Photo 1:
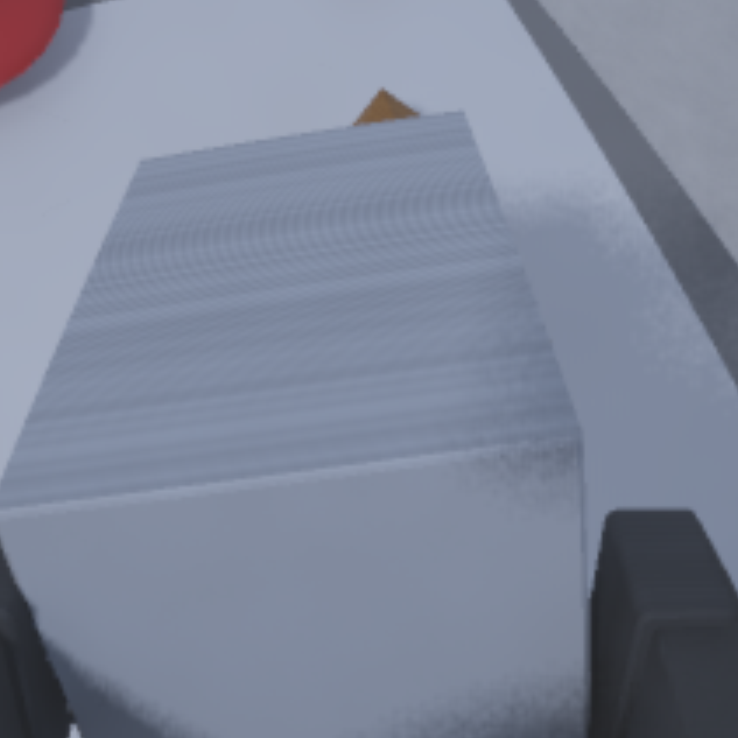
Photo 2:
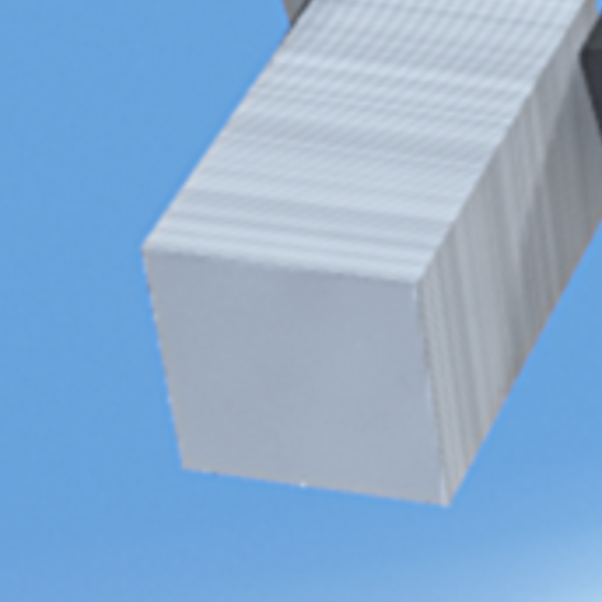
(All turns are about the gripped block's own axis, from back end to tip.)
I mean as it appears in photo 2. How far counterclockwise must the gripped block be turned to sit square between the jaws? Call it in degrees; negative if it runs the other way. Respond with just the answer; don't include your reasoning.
9
